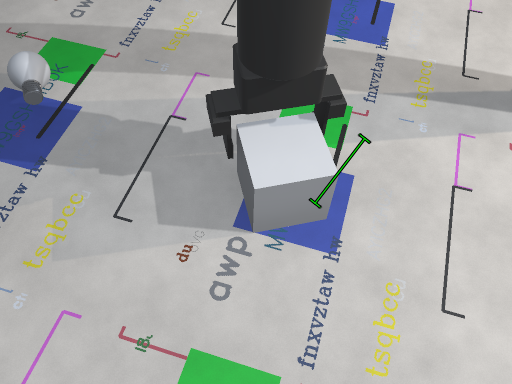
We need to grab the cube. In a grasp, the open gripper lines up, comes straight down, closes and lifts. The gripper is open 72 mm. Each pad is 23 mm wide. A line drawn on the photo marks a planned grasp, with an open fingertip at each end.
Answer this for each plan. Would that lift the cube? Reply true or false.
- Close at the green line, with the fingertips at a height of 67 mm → false
